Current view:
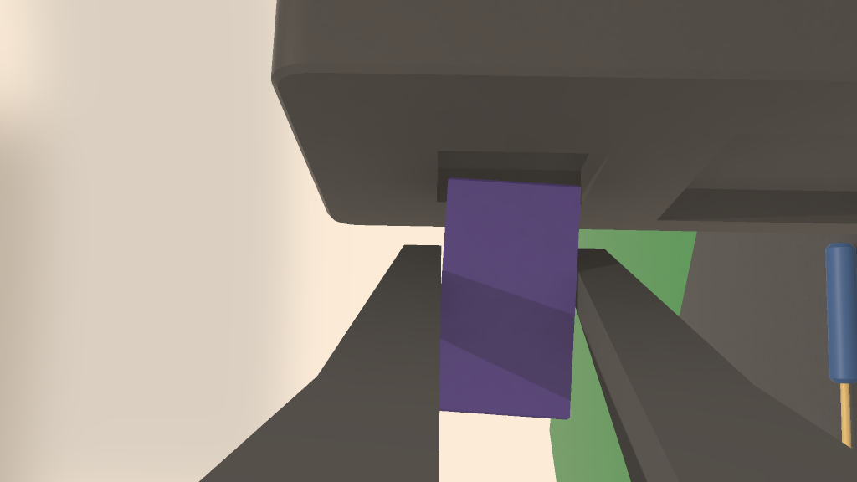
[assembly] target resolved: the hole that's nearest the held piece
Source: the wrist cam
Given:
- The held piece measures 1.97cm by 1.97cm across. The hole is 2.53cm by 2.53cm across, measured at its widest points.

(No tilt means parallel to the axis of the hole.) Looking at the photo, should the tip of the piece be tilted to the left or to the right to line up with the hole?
To the left.
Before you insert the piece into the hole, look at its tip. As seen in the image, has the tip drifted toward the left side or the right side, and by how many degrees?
The right side, 3.5 degrees
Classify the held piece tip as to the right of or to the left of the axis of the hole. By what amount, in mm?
Left, 1 mm
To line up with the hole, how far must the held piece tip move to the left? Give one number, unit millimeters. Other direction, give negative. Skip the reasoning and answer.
-1
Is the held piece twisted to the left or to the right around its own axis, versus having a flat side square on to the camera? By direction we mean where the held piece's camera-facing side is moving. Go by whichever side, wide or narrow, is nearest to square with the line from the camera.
Right
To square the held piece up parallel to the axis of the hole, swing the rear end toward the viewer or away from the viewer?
Toward
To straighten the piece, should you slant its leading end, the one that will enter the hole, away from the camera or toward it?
away
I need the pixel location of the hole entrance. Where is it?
[515, 180]
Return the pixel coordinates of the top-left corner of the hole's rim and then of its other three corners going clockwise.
[436, 150], [610, 153], [581, 204], [436, 202]
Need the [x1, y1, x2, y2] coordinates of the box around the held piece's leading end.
[447, 176, 581, 205]
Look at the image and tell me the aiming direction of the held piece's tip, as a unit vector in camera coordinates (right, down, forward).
[0.07, -0.99, 0.10]
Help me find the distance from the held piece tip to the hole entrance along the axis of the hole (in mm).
2 mm
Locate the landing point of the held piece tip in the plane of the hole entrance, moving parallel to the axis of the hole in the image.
[509, 179]
